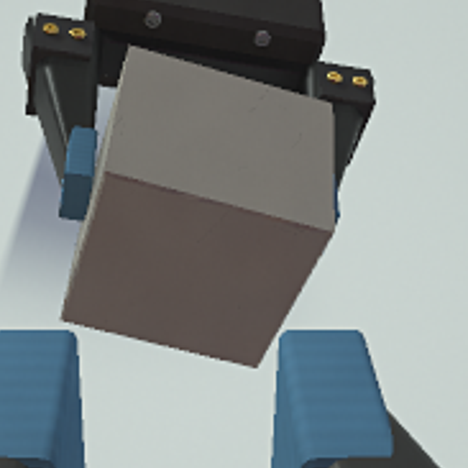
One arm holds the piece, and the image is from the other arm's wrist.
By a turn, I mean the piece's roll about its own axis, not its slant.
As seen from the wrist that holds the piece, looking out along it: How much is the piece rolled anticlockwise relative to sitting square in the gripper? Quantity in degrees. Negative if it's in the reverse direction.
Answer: 4
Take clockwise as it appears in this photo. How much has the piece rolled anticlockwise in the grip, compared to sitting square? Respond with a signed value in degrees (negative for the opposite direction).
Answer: -4
